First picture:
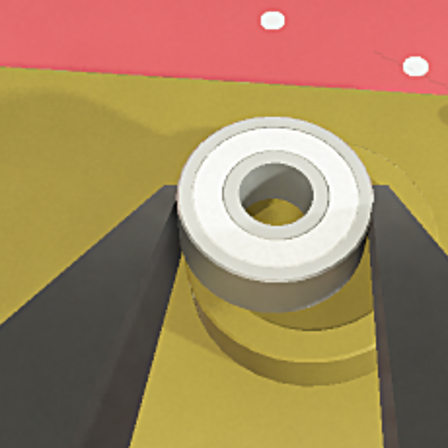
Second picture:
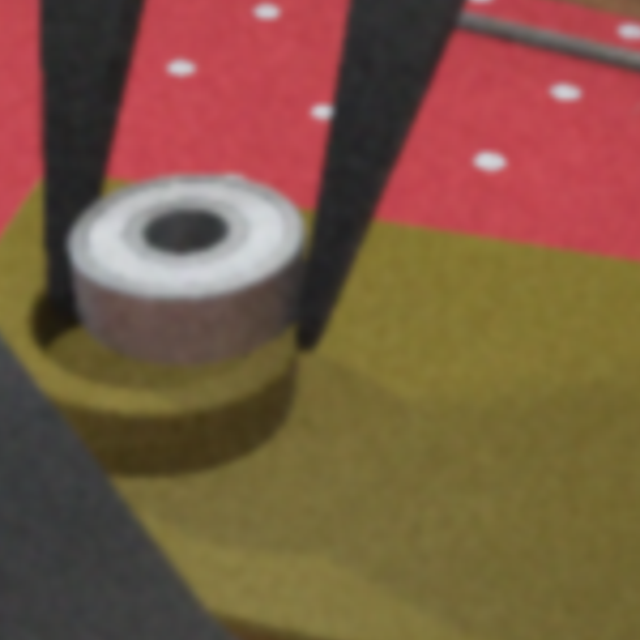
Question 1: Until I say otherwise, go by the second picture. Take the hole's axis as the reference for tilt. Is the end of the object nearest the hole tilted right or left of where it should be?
right

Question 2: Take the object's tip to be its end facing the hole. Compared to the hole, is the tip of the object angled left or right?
Right.

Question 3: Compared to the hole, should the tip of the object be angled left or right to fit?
Left.

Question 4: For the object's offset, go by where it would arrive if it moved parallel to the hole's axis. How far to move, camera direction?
1 mm away from the camera.

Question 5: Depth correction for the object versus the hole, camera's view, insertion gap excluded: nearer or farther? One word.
farther

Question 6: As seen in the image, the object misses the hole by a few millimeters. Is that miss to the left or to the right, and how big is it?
To the right, 5 mm

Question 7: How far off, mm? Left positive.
-5 mm

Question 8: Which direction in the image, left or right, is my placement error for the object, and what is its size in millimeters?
Right, 5 mm
